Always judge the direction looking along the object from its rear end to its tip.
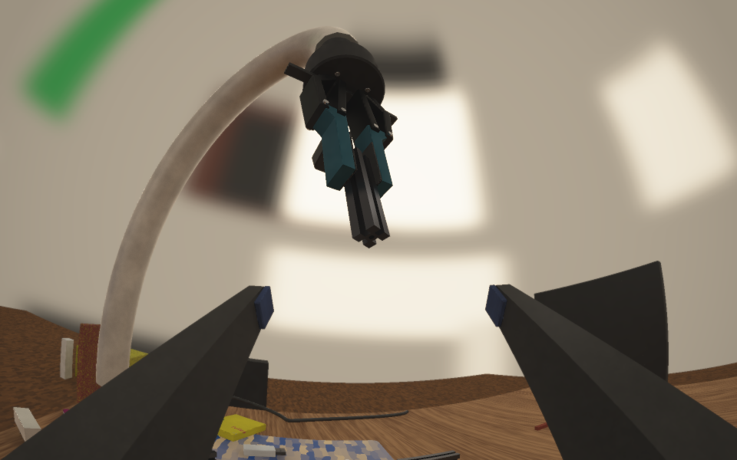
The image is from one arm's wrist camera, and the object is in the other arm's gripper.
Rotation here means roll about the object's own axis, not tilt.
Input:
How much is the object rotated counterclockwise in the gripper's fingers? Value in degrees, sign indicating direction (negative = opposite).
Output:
18
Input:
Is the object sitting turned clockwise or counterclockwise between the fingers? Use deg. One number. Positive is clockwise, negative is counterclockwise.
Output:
-18
